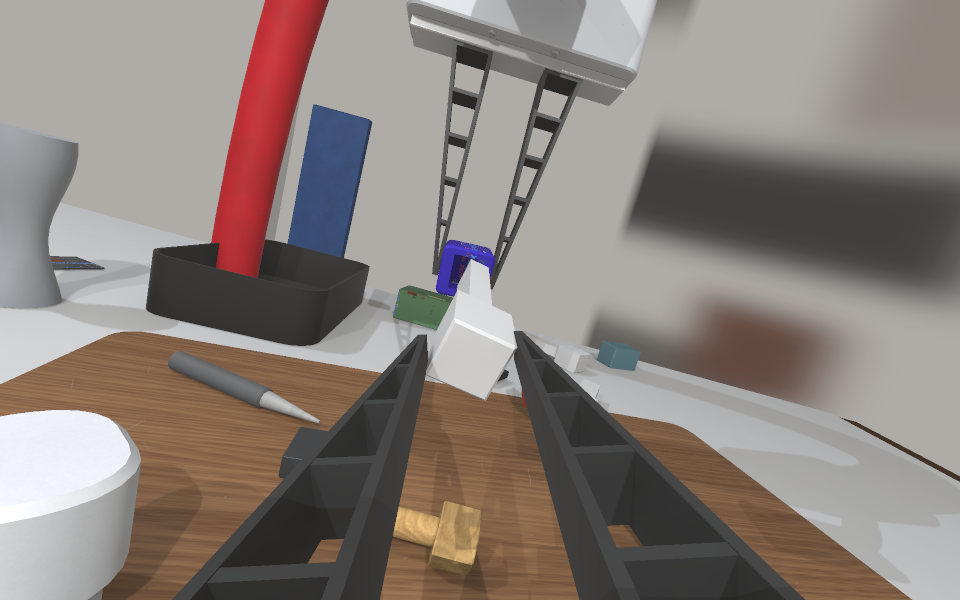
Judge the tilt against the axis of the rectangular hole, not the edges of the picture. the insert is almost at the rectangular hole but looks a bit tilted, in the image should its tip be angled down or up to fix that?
its tip should be angled down.

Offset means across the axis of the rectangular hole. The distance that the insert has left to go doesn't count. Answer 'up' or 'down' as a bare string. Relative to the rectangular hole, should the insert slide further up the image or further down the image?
up

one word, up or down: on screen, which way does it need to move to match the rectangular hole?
up

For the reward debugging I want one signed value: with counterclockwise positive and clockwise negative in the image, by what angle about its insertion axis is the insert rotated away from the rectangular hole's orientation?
-14°

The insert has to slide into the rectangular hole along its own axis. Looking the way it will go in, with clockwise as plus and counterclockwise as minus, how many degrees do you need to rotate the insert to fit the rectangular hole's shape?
-14°

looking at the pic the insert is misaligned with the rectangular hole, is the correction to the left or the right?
to the left

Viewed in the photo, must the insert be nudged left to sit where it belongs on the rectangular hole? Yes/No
Yes

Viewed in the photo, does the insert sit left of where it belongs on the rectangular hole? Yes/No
No

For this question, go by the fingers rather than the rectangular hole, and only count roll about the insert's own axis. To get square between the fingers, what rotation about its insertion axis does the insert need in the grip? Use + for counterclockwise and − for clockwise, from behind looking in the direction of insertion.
28°

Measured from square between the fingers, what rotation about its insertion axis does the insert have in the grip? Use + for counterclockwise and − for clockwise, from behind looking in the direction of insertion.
-28°

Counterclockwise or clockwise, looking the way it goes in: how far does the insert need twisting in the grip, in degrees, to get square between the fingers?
counterclockwise, 28 degrees

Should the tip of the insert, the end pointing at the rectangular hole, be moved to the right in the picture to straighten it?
No

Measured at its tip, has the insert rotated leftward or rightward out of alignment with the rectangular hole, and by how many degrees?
Rightward, 2°

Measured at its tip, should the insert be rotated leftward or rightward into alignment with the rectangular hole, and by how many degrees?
Leftward, 2°
